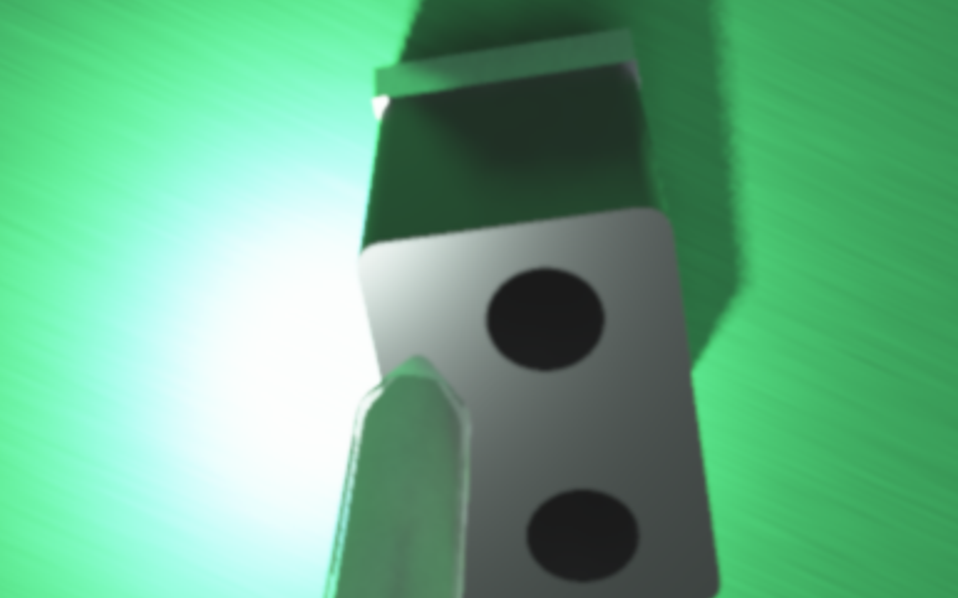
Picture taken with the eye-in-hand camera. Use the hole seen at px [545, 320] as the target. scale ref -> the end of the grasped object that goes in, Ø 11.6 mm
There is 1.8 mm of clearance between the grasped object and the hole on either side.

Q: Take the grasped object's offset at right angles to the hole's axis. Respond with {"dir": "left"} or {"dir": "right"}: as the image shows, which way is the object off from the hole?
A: {"dir": "left"}
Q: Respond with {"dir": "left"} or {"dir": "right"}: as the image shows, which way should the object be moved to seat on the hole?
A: {"dir": "right"}
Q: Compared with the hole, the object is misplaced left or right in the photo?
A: Left
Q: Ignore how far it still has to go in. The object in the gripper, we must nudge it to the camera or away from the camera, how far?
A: Away from the camera, 15 mm.
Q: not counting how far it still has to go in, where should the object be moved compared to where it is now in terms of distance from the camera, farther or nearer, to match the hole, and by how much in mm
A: farther, 15 mm
